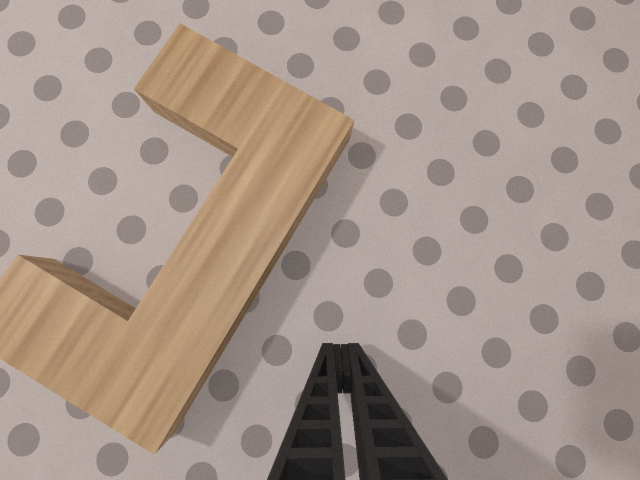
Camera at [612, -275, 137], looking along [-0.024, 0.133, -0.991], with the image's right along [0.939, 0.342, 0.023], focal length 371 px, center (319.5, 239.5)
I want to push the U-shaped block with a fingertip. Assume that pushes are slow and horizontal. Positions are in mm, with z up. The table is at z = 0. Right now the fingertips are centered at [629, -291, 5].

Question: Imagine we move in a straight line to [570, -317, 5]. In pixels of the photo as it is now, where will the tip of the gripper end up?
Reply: [151, 364]

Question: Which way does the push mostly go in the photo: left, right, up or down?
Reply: left

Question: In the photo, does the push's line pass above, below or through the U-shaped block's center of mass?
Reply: Below it

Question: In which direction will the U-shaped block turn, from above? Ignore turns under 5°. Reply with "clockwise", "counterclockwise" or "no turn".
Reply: clockwise
